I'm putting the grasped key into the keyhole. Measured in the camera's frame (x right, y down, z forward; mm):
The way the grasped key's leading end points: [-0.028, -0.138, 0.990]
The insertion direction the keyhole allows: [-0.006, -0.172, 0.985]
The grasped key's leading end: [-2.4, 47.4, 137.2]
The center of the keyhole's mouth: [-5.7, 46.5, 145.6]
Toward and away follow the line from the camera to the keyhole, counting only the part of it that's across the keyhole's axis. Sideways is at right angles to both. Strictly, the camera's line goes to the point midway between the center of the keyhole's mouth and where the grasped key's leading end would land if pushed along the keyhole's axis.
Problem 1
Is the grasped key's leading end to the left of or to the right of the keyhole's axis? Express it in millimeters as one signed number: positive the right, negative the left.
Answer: 3.3
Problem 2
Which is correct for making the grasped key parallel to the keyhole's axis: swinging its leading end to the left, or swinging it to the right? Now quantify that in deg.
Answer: 1 deg right
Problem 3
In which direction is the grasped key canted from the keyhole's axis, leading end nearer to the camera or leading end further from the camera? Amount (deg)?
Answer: 2 deg further
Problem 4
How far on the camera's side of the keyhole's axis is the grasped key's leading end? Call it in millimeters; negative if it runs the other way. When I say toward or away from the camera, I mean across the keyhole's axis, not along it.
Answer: 0.8
